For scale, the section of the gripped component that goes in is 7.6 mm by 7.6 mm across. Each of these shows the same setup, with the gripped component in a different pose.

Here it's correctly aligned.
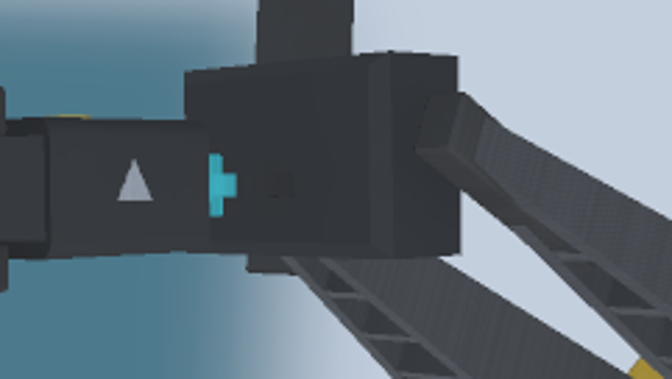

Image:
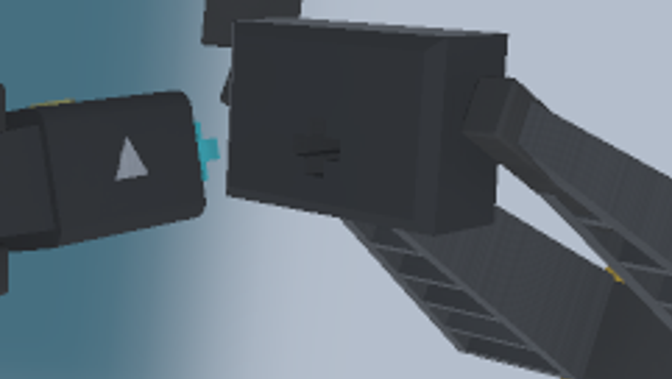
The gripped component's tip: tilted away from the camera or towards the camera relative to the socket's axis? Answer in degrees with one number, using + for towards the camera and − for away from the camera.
-2
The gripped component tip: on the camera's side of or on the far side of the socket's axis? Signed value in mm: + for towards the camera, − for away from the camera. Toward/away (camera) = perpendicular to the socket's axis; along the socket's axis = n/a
-2.8
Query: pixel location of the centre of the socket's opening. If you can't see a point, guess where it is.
(315, 147)
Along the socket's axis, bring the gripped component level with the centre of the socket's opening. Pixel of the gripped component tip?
(298, 139)

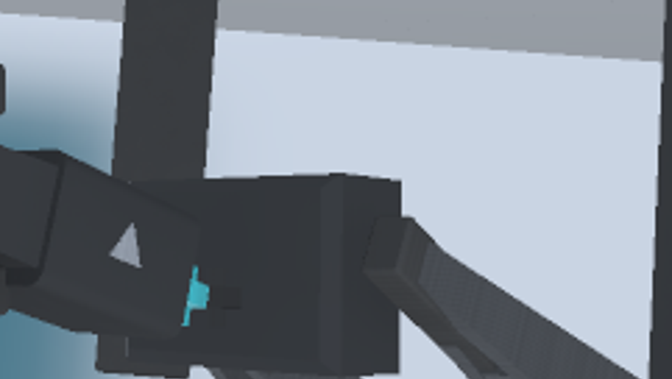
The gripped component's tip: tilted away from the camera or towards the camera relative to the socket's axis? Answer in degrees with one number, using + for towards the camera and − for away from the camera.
0
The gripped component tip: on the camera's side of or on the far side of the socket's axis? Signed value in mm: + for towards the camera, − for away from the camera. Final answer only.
2.3
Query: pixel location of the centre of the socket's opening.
(217, 297)
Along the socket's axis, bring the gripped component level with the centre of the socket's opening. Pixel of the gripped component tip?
(231, 297)

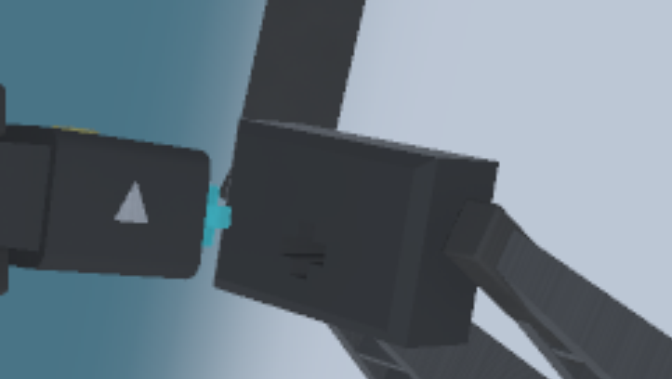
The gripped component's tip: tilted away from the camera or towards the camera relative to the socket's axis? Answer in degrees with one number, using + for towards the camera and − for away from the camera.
-1
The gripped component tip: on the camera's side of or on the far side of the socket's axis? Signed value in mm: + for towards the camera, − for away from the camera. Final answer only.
4.8
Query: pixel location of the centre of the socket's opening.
(302, 249)
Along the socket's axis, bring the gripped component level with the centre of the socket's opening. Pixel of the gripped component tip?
(330, 218)

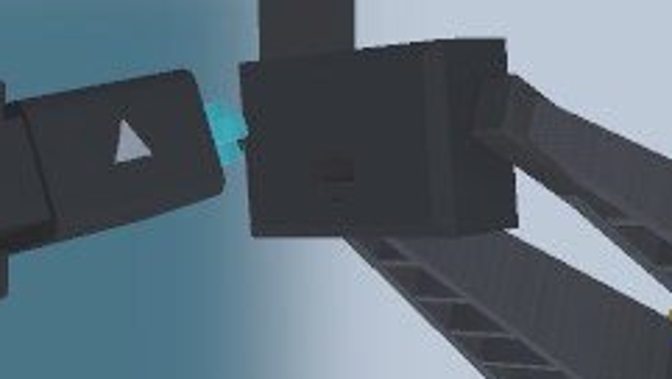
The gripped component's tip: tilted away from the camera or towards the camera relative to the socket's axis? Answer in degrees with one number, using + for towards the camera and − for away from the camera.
4
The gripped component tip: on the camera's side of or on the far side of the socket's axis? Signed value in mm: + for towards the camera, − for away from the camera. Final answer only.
3.6
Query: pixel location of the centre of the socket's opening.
(330, 170)
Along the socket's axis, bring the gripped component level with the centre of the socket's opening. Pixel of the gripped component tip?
(346, 122)

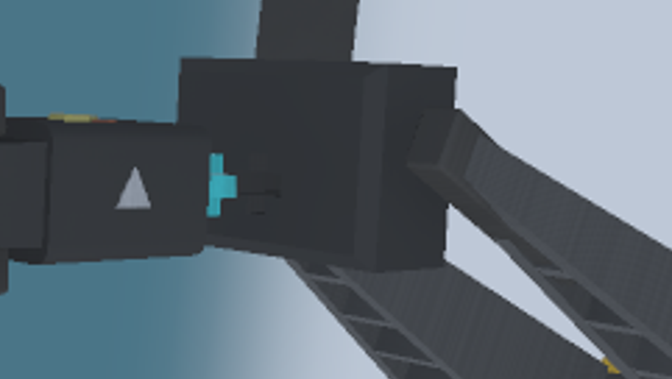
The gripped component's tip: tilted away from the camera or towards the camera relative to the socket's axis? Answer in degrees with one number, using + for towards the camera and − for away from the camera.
0
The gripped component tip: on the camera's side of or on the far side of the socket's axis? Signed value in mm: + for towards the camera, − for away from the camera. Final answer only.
0.0
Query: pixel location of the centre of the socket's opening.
(257, 183)
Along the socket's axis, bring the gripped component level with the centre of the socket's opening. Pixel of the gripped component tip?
(257, 183)

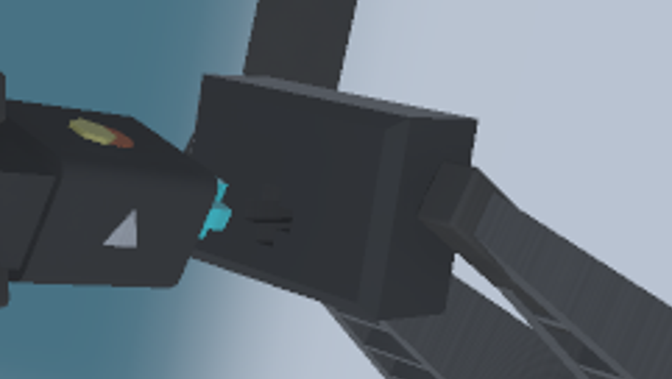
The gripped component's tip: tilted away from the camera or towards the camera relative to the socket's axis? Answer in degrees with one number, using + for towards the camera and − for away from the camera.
-1
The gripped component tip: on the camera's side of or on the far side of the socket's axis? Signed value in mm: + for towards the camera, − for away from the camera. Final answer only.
-0.6
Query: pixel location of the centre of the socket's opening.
(268, 215)
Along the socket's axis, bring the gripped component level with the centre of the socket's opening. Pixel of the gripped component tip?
(264, 204)
